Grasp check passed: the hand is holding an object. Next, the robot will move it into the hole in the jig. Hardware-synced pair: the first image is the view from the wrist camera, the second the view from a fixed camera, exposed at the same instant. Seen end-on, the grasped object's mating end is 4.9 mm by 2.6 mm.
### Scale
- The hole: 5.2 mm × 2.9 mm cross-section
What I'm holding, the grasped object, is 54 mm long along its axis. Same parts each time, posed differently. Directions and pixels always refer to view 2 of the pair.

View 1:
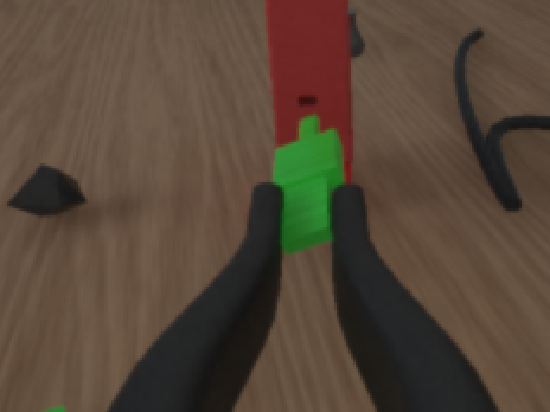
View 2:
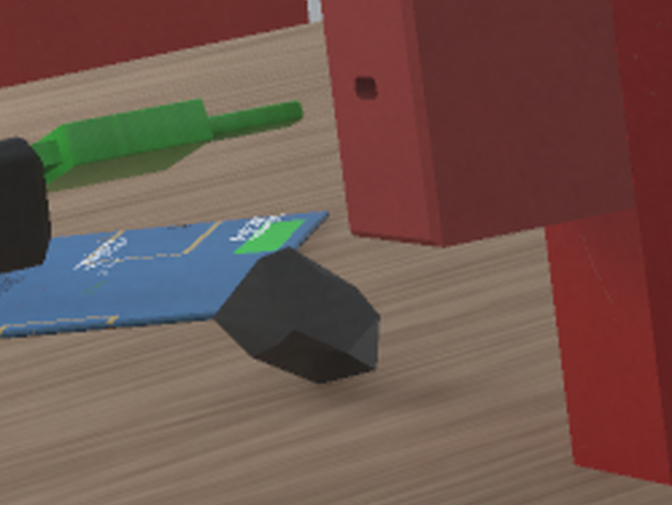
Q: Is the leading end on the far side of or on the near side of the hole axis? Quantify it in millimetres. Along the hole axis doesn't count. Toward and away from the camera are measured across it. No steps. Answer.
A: Near side, 0.3 mm

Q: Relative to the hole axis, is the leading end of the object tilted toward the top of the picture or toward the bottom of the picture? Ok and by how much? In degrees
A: 0.0 deg

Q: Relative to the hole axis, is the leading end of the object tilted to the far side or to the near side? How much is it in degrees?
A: 0.0 deg
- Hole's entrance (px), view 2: [365, 88]

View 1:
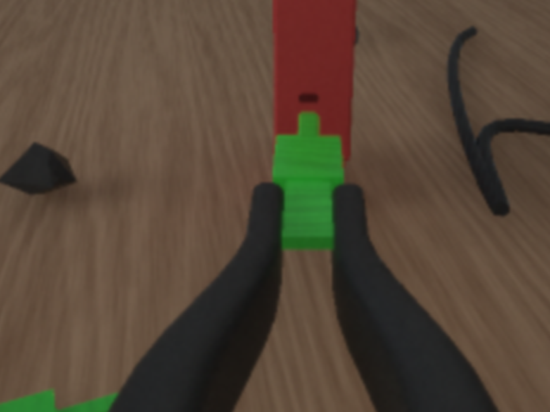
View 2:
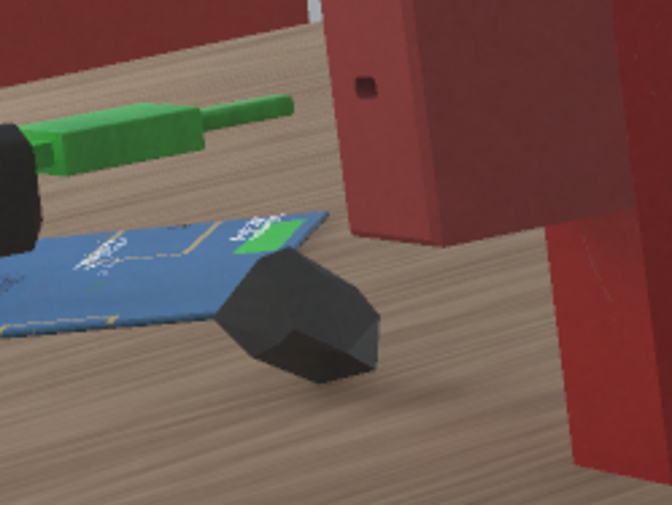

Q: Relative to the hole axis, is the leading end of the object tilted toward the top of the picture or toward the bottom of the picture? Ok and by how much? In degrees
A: Up, 0.1 deg

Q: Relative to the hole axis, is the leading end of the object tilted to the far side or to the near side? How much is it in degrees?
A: Far side, 0.3 deg
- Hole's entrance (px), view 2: [365, 88]

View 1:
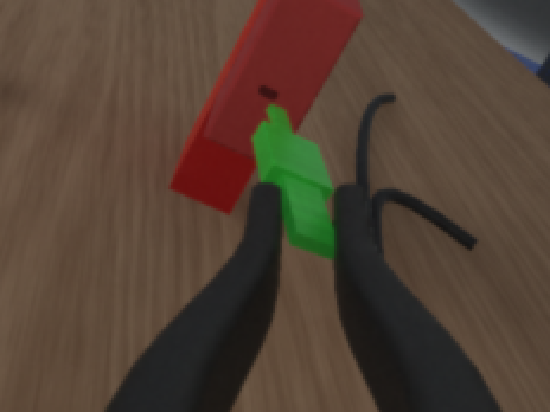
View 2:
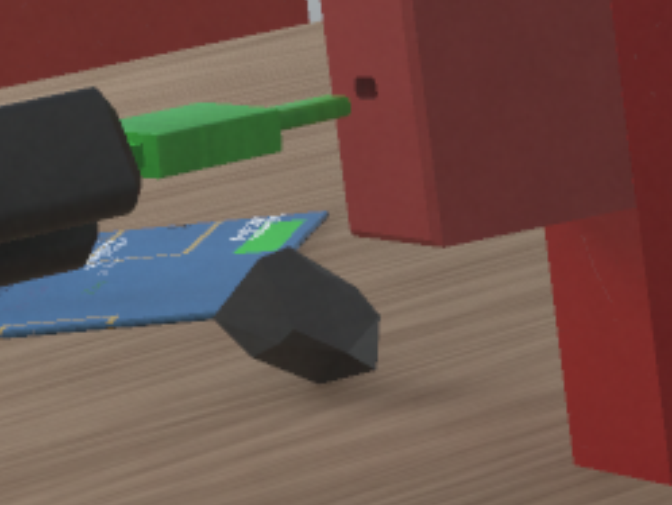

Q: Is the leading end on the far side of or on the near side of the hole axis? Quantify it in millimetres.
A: Near side, 3.1 mm

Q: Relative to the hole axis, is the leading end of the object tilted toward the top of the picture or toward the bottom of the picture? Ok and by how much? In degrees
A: Up, 1.1 deg

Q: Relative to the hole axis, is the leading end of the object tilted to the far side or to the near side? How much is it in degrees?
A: Far side, 10.6 deg
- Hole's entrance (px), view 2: [365, 88]

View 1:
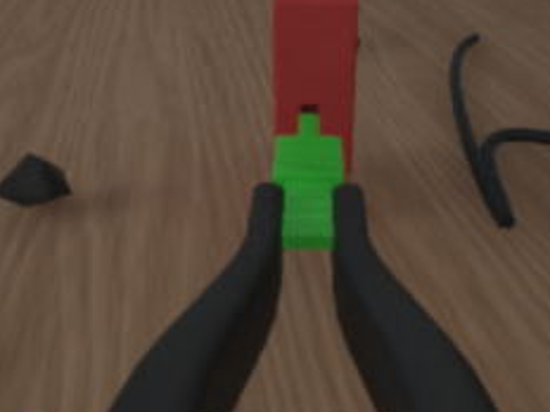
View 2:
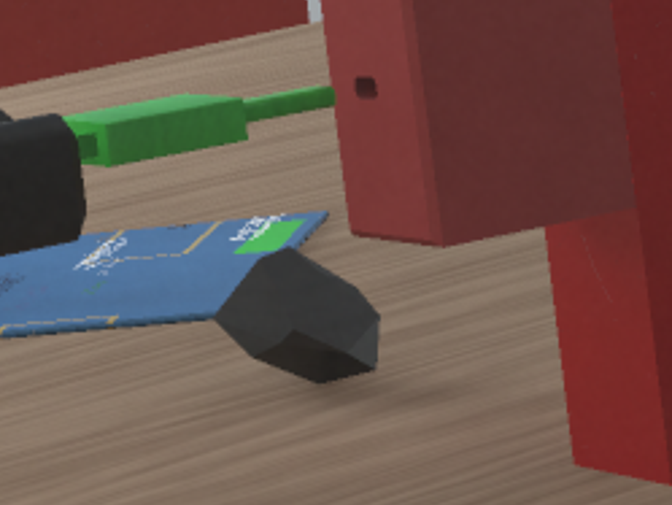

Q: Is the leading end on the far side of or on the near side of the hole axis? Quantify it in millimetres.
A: 0.0 mm

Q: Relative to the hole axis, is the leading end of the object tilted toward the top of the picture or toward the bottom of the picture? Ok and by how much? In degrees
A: 0.0 deg

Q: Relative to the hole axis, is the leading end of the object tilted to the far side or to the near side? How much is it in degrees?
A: 0.0 deg
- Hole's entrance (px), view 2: [365, 88]

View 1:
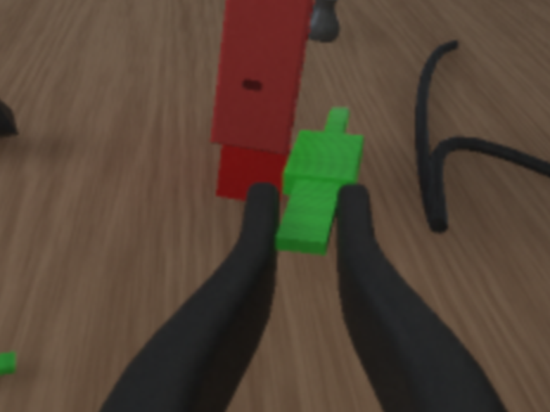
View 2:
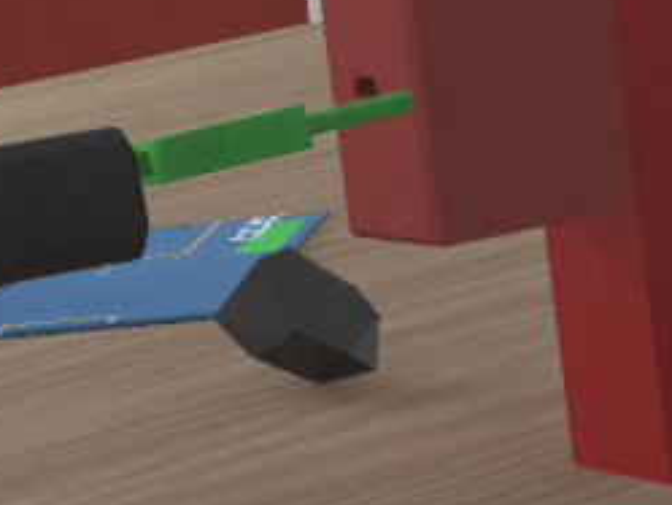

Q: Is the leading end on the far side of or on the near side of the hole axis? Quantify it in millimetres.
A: Near side, 23.3 mm

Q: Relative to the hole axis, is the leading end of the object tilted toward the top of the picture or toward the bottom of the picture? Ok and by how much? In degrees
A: Up, 2.3 deg

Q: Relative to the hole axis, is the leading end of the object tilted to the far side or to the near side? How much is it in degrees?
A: Near side, 6.5 deg
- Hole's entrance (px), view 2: [365, 88]

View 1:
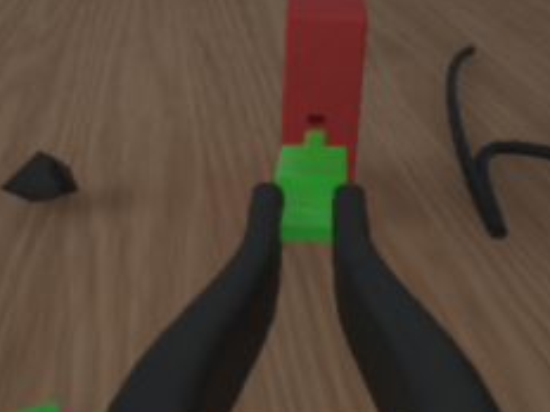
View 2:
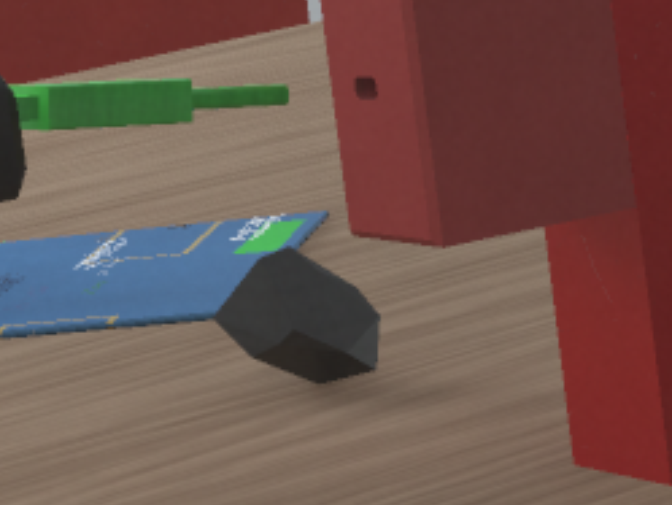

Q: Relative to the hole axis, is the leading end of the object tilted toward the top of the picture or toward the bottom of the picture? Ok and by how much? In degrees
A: Down, 6.9 deg

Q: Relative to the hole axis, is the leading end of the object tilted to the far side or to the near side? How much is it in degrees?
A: Near side, 1.6 deg
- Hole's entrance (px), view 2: [365, 88]
